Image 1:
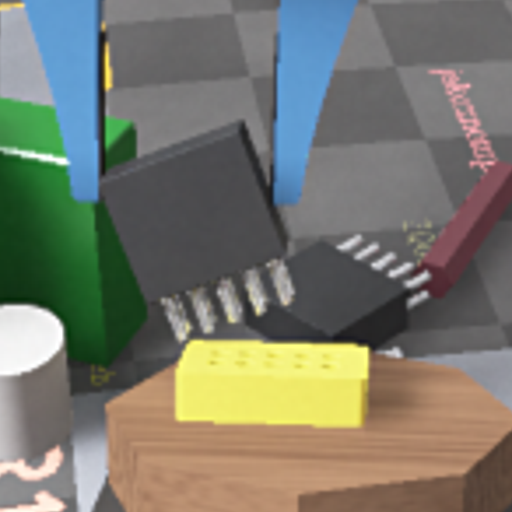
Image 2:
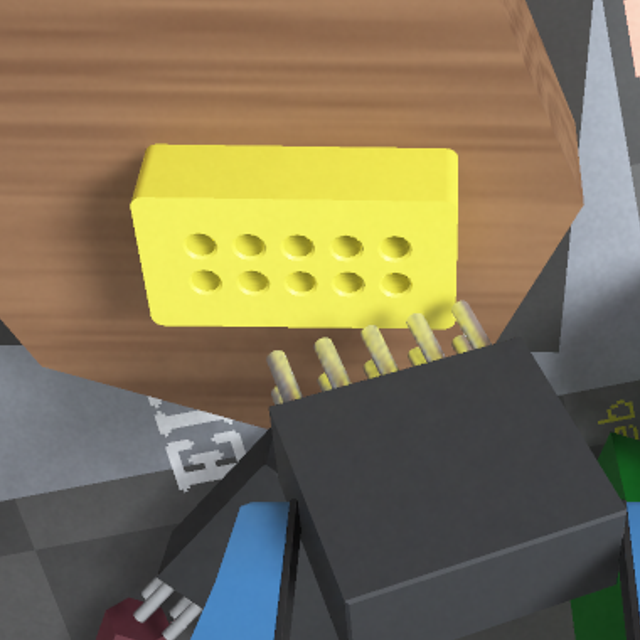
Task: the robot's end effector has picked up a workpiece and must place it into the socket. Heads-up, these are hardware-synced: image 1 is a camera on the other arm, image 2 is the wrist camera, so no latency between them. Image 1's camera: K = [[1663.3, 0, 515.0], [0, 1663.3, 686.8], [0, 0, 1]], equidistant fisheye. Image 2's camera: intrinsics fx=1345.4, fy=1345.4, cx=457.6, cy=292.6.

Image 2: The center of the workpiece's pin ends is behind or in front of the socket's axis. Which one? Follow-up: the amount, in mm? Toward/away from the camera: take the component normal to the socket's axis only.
Behind, 5.7 mm
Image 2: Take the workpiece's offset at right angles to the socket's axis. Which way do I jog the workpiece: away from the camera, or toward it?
toward
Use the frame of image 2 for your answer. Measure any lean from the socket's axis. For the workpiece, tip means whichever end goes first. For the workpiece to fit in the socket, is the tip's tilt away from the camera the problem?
Yes
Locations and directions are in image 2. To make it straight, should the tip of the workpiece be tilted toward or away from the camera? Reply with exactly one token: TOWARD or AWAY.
TOWARD
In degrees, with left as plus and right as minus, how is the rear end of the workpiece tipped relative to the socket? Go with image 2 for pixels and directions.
-21°
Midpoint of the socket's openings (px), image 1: [274, 359]
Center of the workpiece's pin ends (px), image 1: [236, 316]
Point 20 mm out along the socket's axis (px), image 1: [277, 251]
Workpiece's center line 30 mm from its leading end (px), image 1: [177, 166]
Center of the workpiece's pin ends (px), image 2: [370, 349]
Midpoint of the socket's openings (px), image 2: [299, 266]
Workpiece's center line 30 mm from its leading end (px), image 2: [477, 566]
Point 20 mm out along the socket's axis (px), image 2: [280, 406]
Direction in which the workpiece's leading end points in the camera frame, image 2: [-0.37, -0.63, 0.69]
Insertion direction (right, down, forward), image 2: [0.00, -0.68, 0.73]
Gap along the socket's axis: 5.7 mm
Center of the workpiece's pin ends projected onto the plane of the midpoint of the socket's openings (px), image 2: [373, 312]
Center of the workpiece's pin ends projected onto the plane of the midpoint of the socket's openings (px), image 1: [236, 346]
